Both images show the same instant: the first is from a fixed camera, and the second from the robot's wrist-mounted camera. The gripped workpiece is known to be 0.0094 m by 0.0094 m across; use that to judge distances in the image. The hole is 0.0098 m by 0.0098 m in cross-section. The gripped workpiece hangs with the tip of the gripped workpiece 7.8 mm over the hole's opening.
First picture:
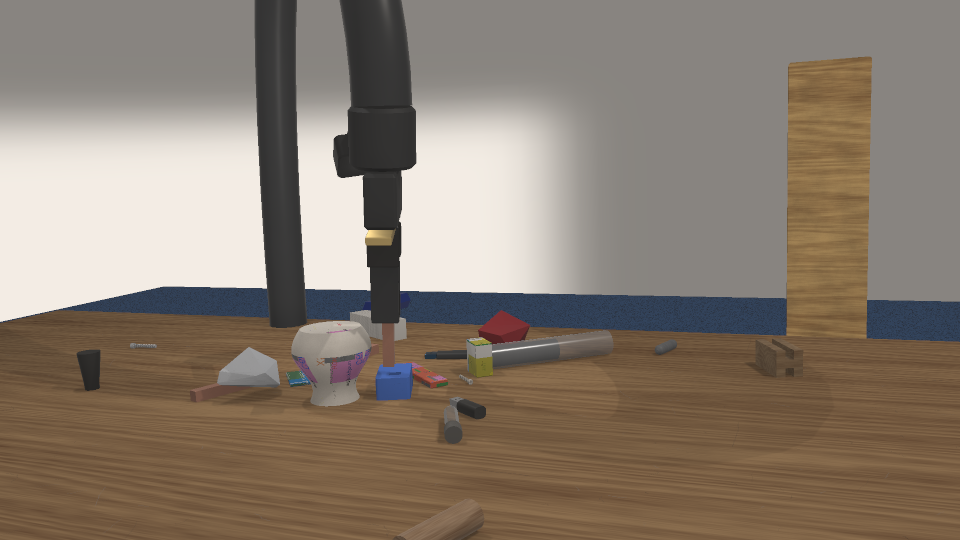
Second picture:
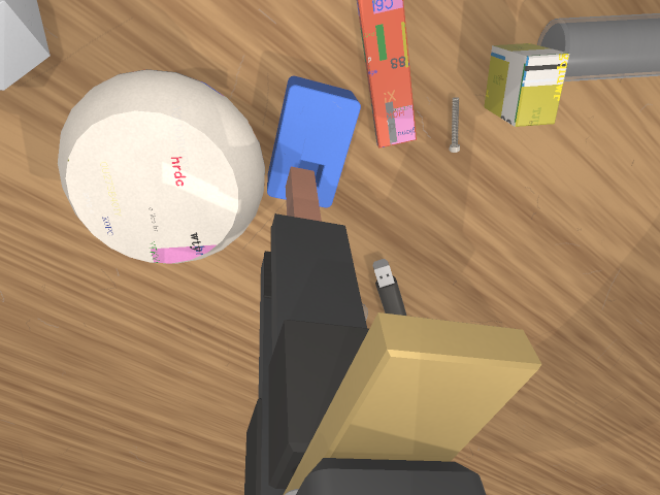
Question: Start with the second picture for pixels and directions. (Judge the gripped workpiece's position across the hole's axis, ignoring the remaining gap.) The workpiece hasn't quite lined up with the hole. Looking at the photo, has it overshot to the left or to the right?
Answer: It has overshot to the left.
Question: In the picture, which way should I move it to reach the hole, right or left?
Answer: right
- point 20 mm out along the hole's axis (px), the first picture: (393, 350)
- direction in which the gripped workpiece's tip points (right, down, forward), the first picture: [-0.02, 0.96, 0.28]
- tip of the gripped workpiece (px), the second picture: (299, 178)
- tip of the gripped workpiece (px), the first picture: (388, 364)
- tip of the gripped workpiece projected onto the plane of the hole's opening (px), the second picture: (298, 171)
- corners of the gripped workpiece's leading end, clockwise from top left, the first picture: (383, 362), (394, 362), (394, 366), (382, 366)
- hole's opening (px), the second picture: (309, 174)
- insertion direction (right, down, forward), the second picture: [-0.09, -0.51, 0.86]
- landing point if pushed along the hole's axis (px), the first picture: (389, 373)
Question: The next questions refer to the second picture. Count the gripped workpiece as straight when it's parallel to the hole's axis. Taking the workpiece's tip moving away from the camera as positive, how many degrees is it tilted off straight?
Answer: -10°
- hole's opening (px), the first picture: (394, 373)
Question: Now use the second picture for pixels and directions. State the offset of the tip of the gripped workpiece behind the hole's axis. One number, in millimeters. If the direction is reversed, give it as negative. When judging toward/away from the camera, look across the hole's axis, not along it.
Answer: -1.8
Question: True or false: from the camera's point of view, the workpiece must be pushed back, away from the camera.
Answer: True
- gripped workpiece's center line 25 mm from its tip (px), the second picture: (303, 216)
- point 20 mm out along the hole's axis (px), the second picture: (312, 194)
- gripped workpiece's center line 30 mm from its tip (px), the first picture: (388, 331)
